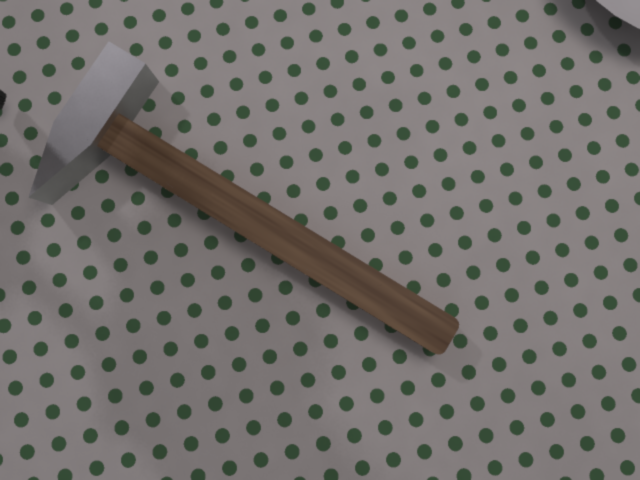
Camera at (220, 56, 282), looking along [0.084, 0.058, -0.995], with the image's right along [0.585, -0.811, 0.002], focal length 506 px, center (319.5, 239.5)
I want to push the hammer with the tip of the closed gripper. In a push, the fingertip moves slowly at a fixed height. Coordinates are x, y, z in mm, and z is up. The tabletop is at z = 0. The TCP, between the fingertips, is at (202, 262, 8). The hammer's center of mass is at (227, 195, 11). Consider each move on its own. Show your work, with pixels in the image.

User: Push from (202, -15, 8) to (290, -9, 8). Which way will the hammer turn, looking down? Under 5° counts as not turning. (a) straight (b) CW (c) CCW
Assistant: Center of mass: (121, 132)
Path: (409, 398) to (491, 256)
Looking along the push, its line passes 208 mm right of the center of mass.
Pushing on the right turns it counterclockwise.
Answer: c

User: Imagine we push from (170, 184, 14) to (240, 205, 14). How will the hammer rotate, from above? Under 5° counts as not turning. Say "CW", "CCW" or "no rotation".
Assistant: Center of mass: (121, 132)
Path: (71, 227) to (121, 101)
Looking along the push, its line passes 5 mm left of the center of mass.
Pushing on the left turns it clockwise.
Answer: CW

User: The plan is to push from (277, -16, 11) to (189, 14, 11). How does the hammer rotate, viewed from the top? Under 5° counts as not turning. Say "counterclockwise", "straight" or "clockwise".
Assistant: Center of mass: (121, 132)
Path: (492, 283) to (349, 387)
Looking along the push, its line passes 184 mm left of the center of mass.
Pushing on the left turns it clockwise.
Answer: clockwise

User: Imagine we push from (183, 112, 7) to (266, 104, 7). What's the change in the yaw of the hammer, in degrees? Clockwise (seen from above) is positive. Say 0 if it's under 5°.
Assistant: Center of mass: (121, 132)
Path: (196, 287) to (298, 172)
Looking along the push, its line passes 87 mm right of the center of mass.
Pushing on the right turns it counterclockwise.
Answer: -26

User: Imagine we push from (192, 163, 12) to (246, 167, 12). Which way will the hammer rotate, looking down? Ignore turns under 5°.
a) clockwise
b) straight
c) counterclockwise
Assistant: Center of mass: (121, 132)
Path: (128, 217) to (183, 133)
Looking along the push, its line passes 30 mm right of the center of mass.
Pushing on the right turns it counterclockwise.
Answer: c

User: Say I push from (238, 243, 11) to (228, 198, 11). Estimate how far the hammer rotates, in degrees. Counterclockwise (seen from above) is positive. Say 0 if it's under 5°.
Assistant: Center of mass: (121, 132)
Path: (66, 68) to (119, 128)
Looking along the push, its line passes 1 mm left of the center of mass.
That leaves almost no lever to turn it.
Answer: 0
